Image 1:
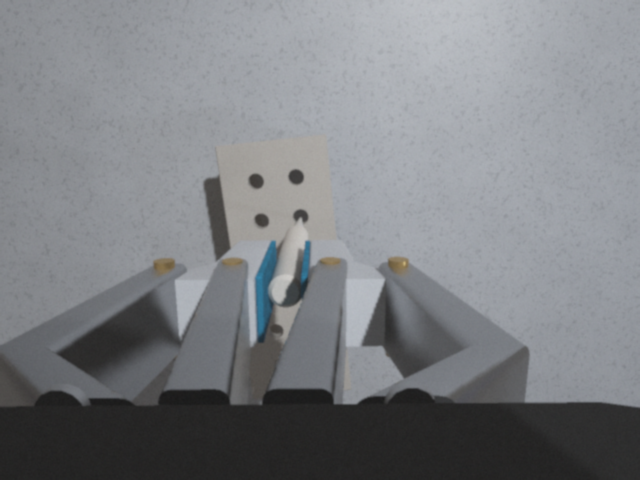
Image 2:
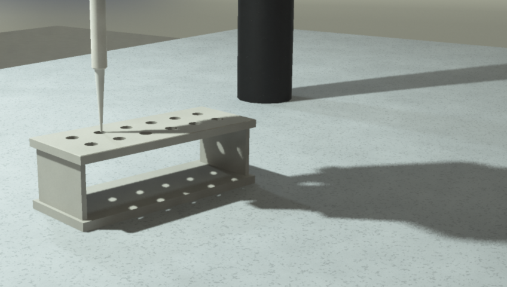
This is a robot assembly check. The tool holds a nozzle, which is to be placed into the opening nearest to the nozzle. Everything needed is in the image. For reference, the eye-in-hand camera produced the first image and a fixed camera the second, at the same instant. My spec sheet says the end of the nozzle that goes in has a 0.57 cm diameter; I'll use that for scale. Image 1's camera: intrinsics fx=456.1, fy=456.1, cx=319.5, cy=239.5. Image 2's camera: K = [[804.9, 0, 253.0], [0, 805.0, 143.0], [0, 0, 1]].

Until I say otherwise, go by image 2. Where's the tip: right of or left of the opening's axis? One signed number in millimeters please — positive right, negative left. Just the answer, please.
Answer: +1
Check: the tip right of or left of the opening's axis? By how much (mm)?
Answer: 1 mm right
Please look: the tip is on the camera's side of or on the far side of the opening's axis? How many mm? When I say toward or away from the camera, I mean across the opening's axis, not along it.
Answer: 0 mm
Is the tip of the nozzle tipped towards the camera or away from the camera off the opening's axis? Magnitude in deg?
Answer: 0°
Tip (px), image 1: [300, 218]
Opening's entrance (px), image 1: [300, 217]
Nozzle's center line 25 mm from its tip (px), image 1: [298, 229]
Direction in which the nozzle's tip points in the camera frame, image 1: [0.00, -0.23, 0.97]
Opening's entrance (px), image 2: [100, 132]
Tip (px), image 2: [101, 132]
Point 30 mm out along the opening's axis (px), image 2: [98, 80]
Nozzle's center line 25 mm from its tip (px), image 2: [100, 88]
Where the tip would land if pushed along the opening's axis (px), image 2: [101, 132]
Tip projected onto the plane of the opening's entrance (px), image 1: [300, 218]
